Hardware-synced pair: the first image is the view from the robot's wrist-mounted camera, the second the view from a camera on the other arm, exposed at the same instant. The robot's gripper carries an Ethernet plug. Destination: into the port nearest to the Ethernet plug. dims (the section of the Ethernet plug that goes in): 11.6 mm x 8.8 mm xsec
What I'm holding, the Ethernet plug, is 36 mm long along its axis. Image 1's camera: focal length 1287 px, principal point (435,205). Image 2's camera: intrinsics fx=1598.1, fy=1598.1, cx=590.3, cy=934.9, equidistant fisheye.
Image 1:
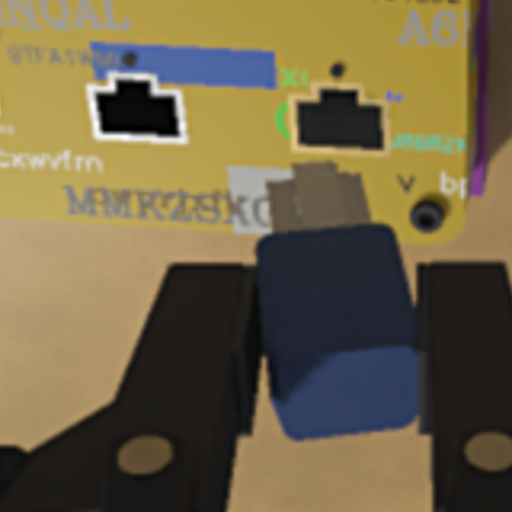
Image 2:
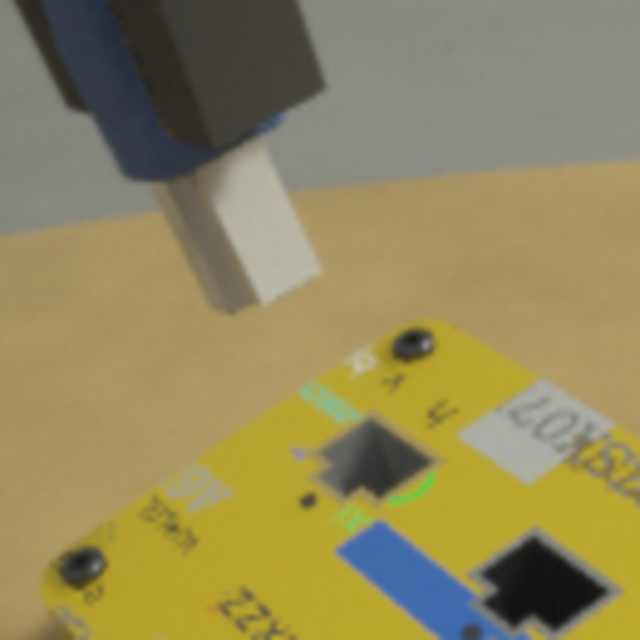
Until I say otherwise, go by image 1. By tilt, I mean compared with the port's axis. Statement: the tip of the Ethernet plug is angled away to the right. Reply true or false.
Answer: false
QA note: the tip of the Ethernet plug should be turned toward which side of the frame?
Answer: Right
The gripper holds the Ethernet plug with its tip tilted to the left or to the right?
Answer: The tip is tilted to the left.
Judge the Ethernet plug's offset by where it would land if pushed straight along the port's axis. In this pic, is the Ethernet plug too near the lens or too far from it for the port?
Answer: Too near
